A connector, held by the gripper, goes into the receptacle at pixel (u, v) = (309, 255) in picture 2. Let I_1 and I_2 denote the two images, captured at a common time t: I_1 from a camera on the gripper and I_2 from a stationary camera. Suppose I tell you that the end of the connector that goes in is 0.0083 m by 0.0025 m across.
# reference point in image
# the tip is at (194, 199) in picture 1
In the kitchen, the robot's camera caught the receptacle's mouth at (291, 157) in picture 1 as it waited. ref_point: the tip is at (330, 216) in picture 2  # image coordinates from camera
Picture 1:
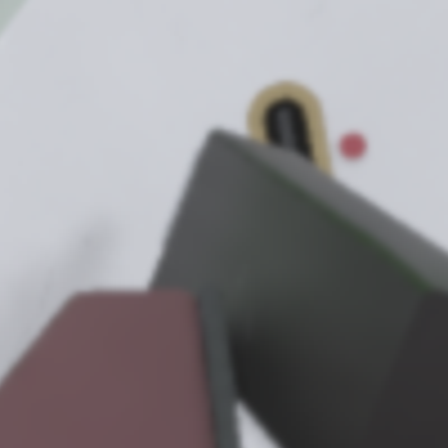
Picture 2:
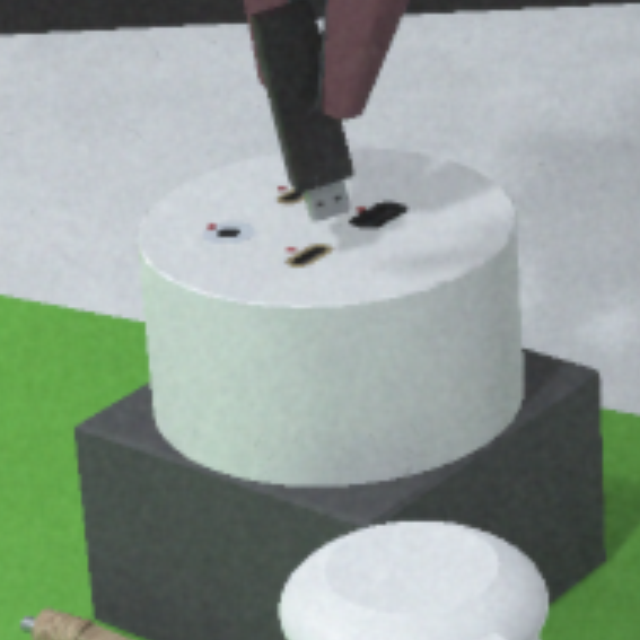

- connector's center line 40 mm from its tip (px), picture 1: (432, 409)
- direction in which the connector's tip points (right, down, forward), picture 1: [-0.20, -0.27, 0.94]
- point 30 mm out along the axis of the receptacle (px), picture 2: (299, 111)
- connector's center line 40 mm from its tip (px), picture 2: (282, 15)
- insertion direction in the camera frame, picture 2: [0.06, 0.91, 0.40]
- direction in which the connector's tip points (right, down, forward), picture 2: [0.22, 0.93, 0.28]
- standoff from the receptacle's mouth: 10.8 mm
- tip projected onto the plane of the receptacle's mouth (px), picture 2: (334, 267)
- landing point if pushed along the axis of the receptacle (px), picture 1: (185, 155)
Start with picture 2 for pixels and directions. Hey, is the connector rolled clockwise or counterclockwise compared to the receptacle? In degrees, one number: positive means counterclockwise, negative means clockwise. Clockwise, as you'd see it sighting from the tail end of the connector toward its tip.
-33
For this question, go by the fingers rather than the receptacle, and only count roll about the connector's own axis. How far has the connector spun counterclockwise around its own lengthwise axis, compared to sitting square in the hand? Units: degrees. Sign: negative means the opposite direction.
-20
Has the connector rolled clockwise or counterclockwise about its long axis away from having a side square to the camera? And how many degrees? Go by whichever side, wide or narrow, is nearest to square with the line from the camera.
Hard to tell from this view: somewhere between 12° clockwise and 24° counterclockwise. I'd look again from closer, or from another side.
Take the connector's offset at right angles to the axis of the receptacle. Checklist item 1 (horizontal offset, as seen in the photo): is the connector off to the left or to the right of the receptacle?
Right
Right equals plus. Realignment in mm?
-4.6 mm
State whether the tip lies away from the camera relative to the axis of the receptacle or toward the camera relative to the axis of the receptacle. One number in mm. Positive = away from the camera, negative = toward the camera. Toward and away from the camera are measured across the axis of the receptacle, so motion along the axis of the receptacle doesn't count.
-6.2
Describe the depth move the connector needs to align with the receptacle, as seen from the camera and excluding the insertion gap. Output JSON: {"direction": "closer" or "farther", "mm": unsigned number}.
{"direction": "farther", "mm": 6.2}
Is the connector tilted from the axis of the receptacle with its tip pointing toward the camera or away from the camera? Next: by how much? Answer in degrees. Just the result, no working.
toward, 7°
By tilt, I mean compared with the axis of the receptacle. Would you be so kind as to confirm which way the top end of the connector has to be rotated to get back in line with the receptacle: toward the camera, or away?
Toward
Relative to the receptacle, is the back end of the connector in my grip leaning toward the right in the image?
No
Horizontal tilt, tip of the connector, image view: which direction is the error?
Right
